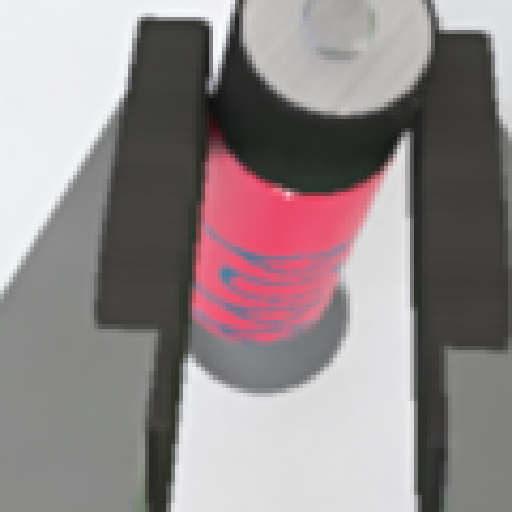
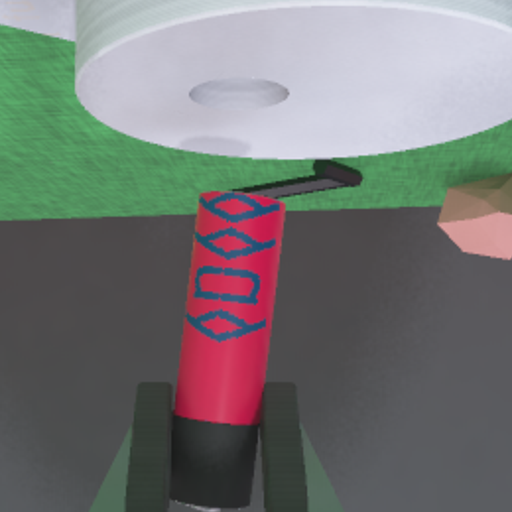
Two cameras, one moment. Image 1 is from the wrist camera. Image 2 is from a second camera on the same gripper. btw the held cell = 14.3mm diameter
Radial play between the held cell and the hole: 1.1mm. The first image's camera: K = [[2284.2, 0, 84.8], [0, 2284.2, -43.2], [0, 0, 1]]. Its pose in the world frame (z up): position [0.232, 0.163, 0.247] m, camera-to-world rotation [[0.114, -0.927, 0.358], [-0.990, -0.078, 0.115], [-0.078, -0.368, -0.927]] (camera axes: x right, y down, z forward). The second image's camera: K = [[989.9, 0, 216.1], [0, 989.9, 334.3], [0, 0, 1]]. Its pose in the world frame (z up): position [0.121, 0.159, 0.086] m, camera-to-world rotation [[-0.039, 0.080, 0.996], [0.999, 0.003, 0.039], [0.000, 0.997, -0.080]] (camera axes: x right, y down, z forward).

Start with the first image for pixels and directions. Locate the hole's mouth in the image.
(262, 306)

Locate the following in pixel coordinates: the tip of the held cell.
(253, 266)

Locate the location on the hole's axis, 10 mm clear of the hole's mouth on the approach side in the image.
(261, 281)

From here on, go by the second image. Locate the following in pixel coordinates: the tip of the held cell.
(242, 197)

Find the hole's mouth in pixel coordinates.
(239, 94)

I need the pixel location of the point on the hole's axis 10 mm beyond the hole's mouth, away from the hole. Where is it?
(239, 154)

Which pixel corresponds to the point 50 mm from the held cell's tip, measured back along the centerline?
(206, 500)

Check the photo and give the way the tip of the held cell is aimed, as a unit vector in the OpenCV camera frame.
[0.12, -0.99, -0.01]

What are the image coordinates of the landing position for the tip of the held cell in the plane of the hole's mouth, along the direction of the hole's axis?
(242, 93)

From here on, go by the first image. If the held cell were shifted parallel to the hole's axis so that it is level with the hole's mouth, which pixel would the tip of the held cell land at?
(255, 310)

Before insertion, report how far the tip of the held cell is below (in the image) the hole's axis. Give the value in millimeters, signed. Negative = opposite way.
0

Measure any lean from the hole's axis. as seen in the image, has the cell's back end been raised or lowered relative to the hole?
it's been raised.

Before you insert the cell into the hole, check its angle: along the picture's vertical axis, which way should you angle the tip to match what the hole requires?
Up

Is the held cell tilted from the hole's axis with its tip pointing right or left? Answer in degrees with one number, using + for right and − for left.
-7.1

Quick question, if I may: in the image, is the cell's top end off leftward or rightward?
It is off 7.1° rightward.

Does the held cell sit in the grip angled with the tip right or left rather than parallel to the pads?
left
